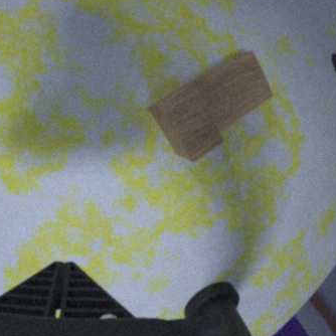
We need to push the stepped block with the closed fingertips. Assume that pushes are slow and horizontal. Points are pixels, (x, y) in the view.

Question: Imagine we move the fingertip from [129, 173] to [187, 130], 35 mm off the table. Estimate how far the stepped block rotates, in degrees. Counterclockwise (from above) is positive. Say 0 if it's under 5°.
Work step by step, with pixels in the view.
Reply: In the view, it goes mostly right.
The center of mass is at [211, 103]. Projected to the push's height, it's at [224, 103].
The push's line passes through the center of mass.
Pushing right, through the center of mass, slides it with almost no turn.
Answer: 0
